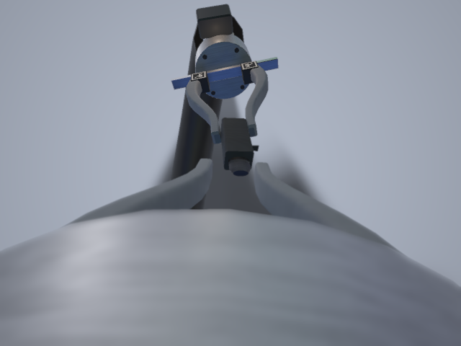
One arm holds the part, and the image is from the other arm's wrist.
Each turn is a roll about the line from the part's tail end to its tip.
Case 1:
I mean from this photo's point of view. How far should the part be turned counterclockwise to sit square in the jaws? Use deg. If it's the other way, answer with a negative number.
15
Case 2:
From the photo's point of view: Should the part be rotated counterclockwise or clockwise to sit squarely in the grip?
Counterclockwise
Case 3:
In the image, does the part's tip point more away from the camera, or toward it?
Toward
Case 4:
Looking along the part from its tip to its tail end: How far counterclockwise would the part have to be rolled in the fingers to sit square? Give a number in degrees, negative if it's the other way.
15
